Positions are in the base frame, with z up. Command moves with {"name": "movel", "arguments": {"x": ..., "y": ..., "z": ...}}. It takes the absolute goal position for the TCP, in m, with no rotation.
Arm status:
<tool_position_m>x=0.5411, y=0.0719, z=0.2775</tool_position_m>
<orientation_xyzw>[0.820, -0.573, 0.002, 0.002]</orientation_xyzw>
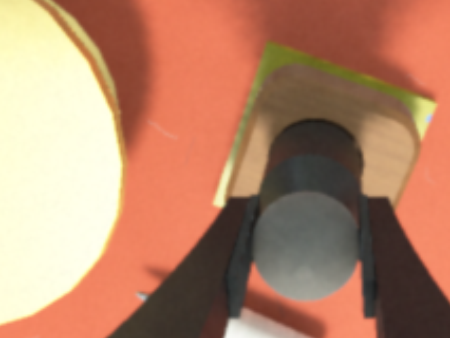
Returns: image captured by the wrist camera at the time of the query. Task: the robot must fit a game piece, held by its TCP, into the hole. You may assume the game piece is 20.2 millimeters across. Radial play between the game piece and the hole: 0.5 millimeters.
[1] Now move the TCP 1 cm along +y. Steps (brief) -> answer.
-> Now at x=0.5411, y=0.0719, z=0.2775
Move by x=0.0000, y=0.0100, z=0.0000
x: 0.5411 + 0.0000 = 0.5411
y: 0.0719 + 0.0100 = 0.0819
z: 0.2775 + 0.0000 = 0.2775
Answer: {"name": "movel", "arguments": {"x": 0.5411, "y": 0.0819, "z": 0.2775}}
